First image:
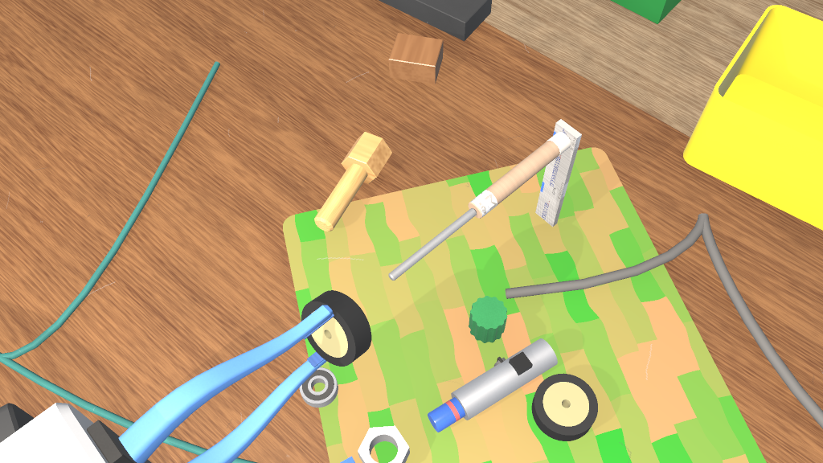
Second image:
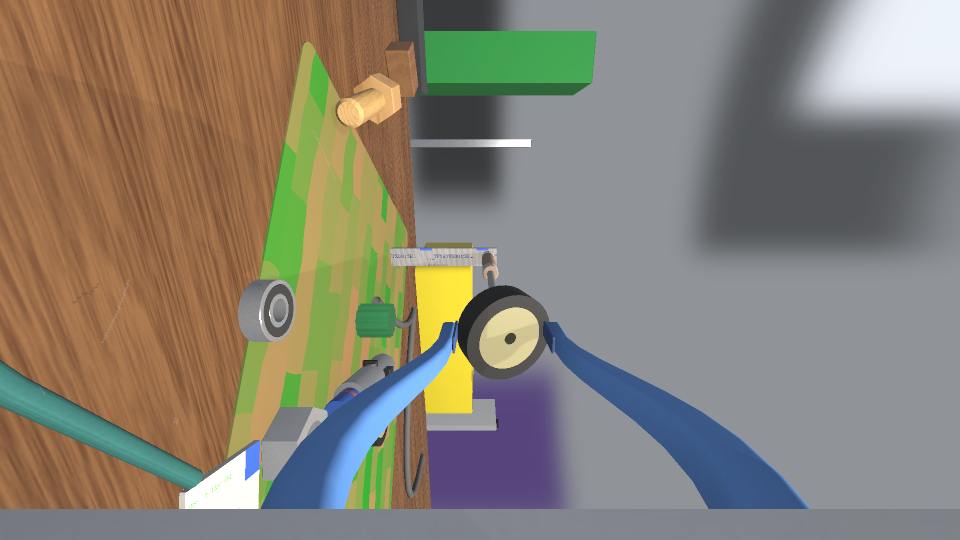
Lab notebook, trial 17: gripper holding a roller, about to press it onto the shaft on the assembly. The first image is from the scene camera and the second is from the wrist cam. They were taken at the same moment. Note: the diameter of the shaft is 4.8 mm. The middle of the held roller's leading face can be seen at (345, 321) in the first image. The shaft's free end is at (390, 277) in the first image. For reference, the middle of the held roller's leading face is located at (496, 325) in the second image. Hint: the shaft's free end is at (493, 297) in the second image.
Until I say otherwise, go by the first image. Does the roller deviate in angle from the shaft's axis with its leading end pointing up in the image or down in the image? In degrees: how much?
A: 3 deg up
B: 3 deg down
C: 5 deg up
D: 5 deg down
B

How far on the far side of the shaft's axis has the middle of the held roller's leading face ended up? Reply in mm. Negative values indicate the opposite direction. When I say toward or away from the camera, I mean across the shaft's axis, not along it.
-1.2

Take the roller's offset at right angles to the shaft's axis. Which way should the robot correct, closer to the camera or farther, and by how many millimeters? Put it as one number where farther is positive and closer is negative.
+1.2 mm

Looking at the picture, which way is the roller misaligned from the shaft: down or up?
Down

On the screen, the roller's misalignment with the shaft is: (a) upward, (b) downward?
(b) downward

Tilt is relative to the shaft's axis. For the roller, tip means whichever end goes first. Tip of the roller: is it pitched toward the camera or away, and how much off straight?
Away, 23°

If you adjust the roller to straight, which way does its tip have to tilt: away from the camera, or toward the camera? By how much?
Toward the camera, 23 degrees
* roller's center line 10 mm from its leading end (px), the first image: (331, 331)
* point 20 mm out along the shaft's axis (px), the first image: (361, 300)
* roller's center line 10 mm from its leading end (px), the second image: (507, 335)
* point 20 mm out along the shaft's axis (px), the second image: (495, 308)
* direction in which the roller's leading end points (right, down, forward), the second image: [-0.38, -0.28, 0.88]
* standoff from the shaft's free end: 34.2 mm
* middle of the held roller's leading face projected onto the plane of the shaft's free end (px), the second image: (493, 303)
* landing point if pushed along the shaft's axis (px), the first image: (394, 282)

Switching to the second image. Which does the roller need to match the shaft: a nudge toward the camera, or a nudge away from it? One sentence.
It needs a nudge toward the camera.

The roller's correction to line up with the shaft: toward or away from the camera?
Toward

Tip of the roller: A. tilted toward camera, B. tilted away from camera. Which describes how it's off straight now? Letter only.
A

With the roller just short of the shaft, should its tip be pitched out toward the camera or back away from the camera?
Back away from the camera
